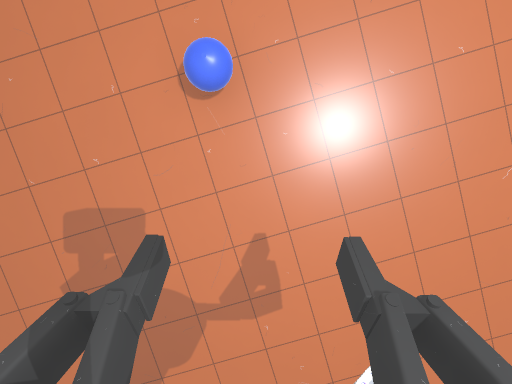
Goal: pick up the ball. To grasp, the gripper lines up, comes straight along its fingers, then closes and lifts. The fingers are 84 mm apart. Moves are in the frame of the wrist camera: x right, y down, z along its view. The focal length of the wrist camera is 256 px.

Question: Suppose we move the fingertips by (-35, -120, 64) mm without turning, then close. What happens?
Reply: It's held firmly, and lifts cleanly.

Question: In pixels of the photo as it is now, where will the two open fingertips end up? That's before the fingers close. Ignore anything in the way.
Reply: (150, 67) and (264, 68)

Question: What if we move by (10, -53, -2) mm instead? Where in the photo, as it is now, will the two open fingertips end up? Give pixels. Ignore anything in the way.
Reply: (186, 140) and (361, 142)

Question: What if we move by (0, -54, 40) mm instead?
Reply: (189, 151) and (318, 153)

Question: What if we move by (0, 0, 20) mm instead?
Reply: (180, 240) and (327, 242)

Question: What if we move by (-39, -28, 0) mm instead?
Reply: (88, 191) and (260, 193)
